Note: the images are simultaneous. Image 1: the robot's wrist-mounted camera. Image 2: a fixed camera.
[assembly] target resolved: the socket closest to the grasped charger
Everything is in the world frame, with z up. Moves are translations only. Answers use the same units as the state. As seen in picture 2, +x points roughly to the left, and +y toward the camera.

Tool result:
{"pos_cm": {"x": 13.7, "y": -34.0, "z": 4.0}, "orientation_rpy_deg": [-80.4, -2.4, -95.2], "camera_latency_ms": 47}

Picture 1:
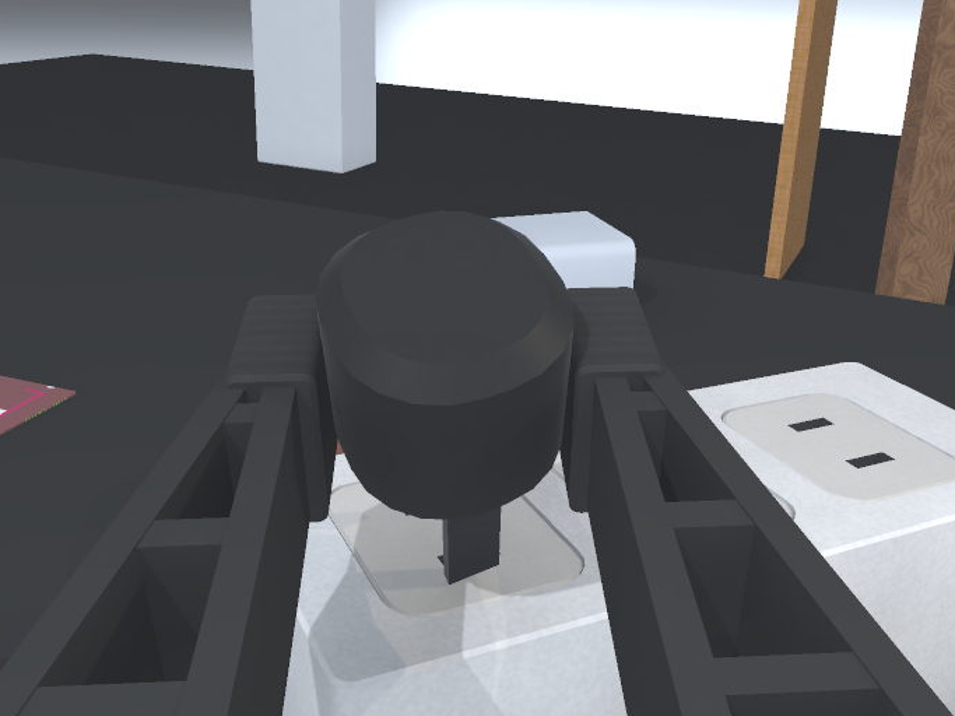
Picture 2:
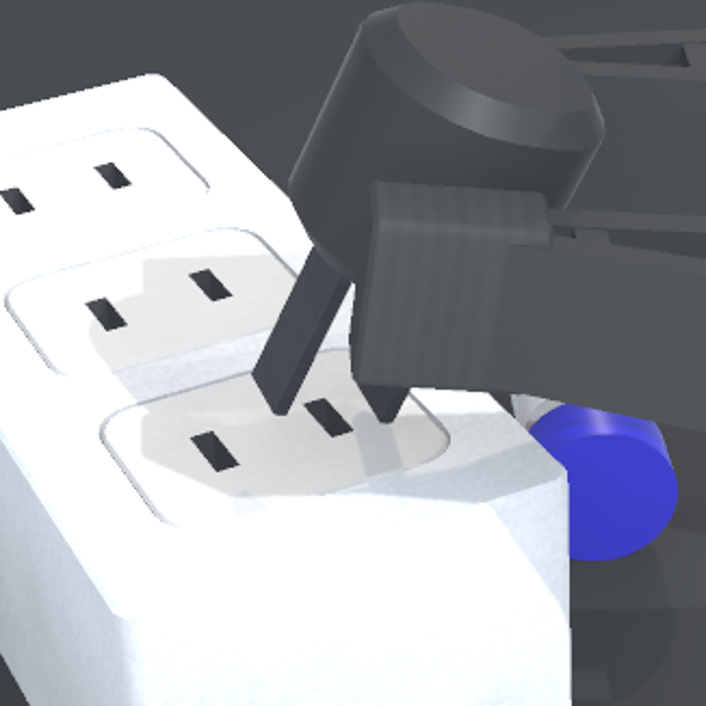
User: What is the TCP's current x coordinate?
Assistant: 13.7

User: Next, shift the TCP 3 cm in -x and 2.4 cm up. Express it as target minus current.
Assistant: {"x": -3.0, "y": 0.0, "z": 2.4}

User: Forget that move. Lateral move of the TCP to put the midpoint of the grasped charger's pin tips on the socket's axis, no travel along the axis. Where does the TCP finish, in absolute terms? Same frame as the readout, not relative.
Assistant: {"x": 14.2, "y": -34.0, "z": 4.0}
